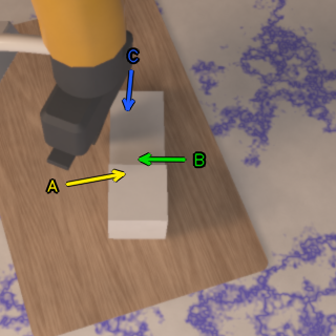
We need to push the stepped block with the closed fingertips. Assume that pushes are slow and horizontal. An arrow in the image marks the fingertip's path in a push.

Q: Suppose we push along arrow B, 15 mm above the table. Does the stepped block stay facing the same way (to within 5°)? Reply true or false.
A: false
